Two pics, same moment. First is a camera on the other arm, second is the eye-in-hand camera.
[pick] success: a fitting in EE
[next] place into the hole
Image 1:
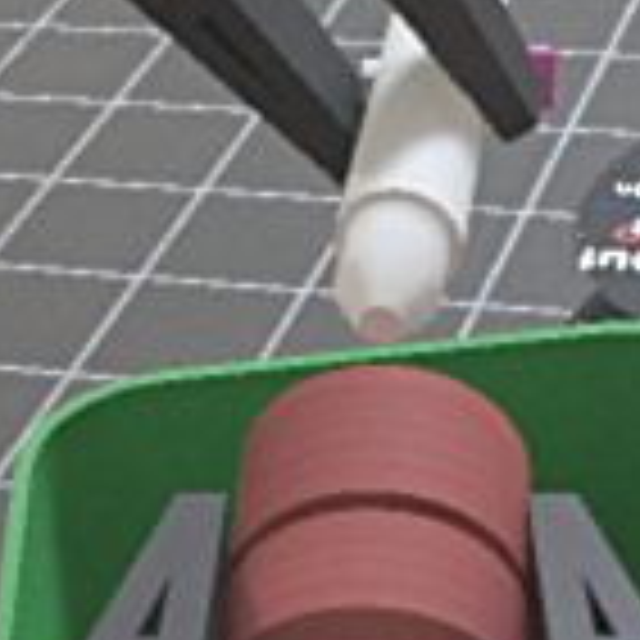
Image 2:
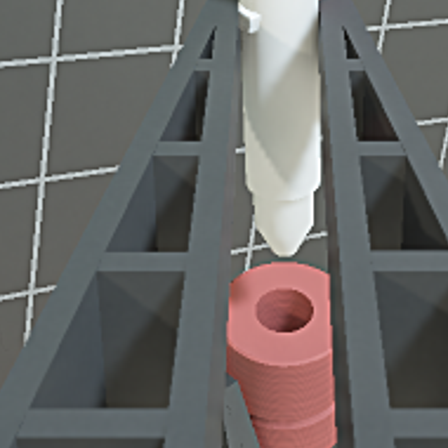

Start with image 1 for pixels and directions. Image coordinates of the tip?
(380, 325)

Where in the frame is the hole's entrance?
(385, 471)

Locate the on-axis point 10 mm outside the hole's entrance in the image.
(390, 381)

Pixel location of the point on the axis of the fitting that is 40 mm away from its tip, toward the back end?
(432, 90)

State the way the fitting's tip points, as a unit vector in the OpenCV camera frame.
[-0.12, 0.57, -0.81]

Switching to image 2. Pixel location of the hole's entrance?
(284, 310)

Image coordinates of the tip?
(284, 249)

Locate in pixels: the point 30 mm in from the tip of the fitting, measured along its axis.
(280, 70)

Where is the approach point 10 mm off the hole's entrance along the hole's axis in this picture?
(284, 264)

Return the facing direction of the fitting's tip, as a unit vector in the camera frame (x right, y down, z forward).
[0.02, 0.90, 0.44]

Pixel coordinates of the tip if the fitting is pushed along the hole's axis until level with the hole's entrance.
(284, 318)

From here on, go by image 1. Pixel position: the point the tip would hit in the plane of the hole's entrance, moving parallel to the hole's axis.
(371, 456)

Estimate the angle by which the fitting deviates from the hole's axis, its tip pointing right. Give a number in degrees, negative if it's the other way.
-5

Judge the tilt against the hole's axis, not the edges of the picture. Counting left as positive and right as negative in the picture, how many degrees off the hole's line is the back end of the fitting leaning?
-5°

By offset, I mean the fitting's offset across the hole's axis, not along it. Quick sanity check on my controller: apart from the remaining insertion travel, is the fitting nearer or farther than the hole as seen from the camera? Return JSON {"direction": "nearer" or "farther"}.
{"direction": "nearer"}

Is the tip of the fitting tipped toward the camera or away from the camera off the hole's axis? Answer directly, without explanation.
Toward

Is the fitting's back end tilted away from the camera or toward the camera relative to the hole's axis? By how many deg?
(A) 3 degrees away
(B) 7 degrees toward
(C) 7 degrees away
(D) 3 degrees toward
C

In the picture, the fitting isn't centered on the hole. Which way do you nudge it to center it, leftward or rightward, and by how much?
Rightward, 1 mm

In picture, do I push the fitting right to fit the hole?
Yes
